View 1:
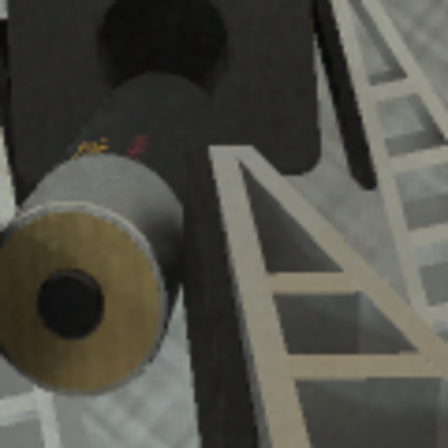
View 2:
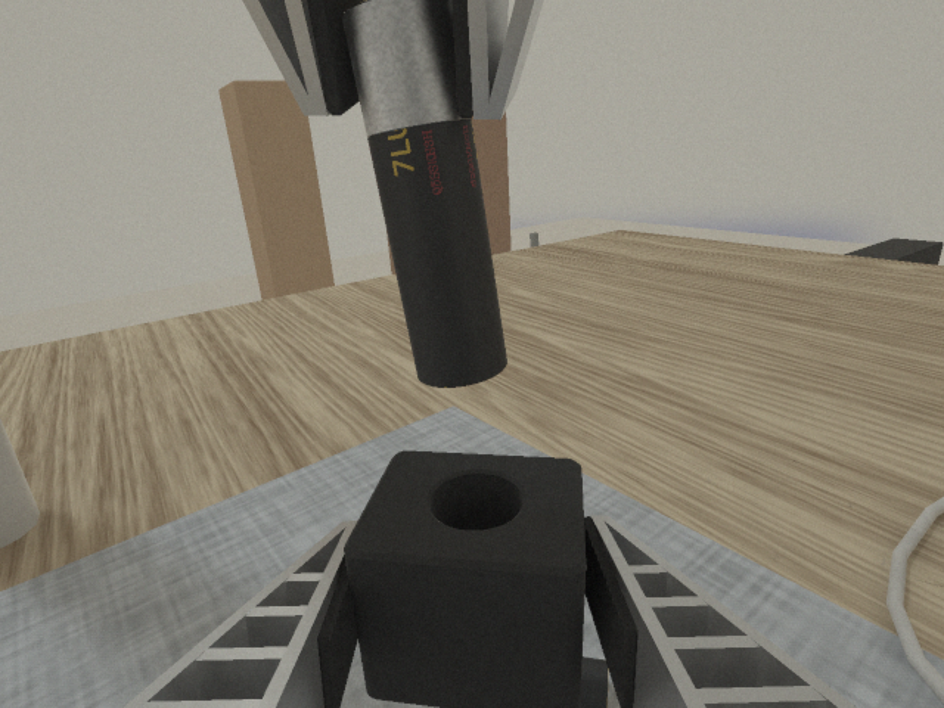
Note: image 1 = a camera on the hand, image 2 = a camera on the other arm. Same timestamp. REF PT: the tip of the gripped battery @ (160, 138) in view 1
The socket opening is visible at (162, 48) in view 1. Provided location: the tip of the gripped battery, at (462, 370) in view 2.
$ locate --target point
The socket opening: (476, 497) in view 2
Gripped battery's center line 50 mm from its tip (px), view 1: (72, 300)
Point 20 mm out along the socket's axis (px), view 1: (160, 79)
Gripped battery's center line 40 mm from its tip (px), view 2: (413, 93)
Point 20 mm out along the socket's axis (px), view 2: (471, 399)
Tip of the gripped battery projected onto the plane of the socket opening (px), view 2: (470, 513)
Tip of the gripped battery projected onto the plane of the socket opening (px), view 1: (163, 87)

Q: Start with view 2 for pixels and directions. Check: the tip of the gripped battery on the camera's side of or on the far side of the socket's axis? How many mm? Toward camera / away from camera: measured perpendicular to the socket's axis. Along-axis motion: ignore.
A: Camera's side, 4.7 mm

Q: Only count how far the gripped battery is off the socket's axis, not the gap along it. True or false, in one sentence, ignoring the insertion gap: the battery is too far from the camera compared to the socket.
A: False, it is not too far from the camera.

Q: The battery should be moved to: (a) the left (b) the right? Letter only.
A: b

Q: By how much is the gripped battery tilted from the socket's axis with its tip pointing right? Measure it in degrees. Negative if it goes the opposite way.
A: +7

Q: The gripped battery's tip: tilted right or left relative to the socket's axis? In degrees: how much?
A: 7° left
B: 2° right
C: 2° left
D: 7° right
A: D
